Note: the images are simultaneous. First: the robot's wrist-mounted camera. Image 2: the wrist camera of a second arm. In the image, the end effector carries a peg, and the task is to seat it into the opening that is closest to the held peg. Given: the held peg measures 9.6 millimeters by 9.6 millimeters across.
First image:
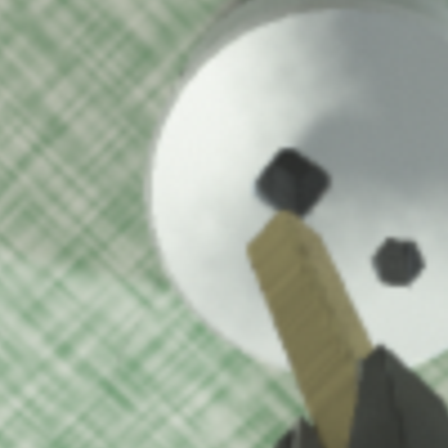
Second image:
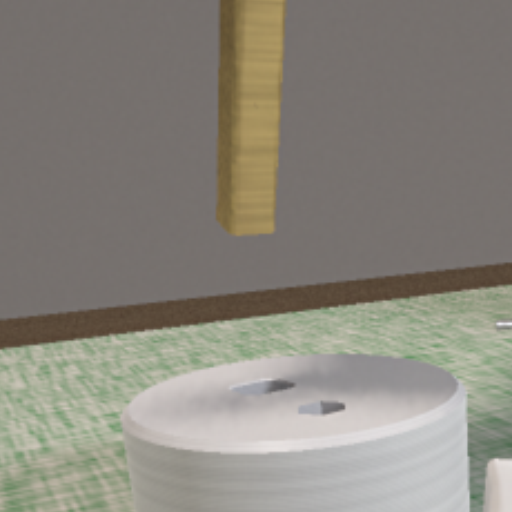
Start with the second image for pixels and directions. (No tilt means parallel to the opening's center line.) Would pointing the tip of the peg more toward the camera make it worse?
No

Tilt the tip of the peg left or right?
Right

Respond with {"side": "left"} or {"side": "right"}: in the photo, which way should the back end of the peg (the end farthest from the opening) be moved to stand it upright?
{"side": "left"}

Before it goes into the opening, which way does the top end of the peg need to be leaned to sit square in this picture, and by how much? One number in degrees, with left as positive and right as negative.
7.3°
